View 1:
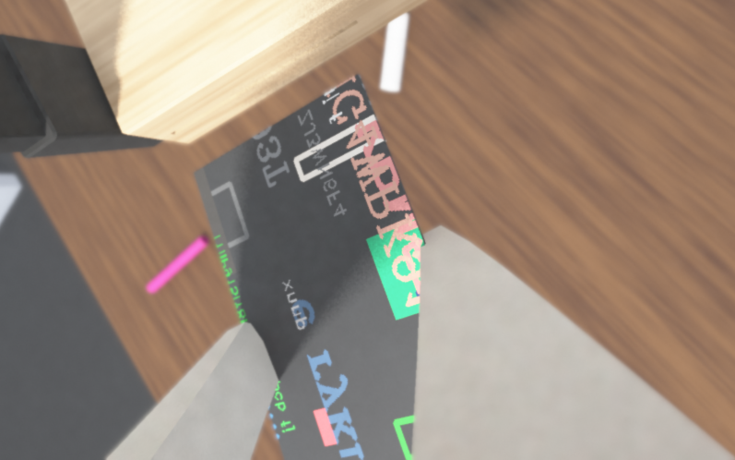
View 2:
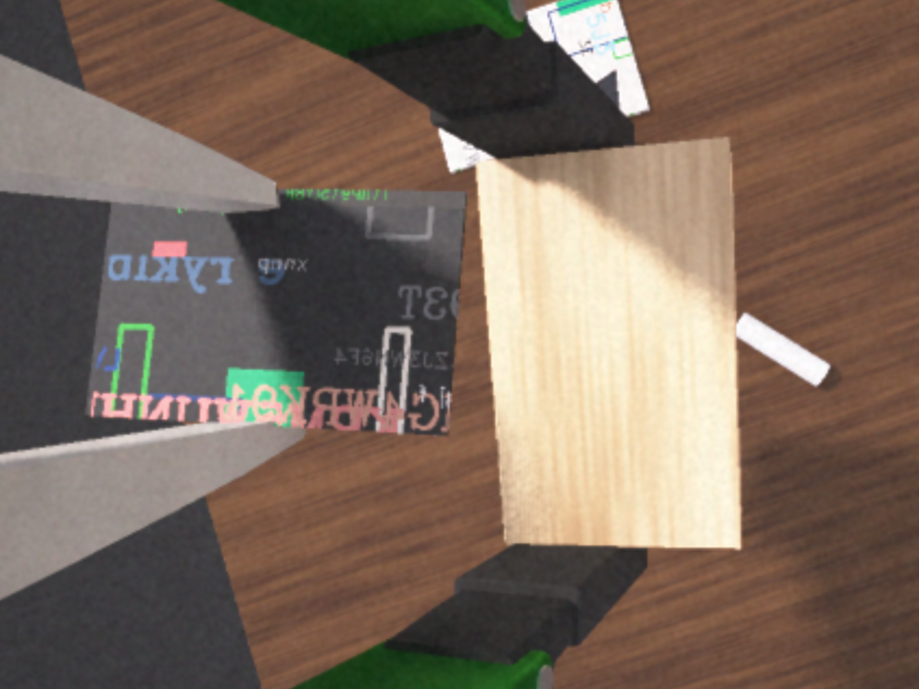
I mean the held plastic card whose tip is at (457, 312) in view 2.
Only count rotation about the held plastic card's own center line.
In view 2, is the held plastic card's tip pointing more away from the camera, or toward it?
toward
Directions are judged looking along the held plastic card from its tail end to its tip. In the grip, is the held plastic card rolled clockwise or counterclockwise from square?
counterclockwise
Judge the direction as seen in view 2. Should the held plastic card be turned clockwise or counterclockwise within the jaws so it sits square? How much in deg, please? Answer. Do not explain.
13° counterclockwise
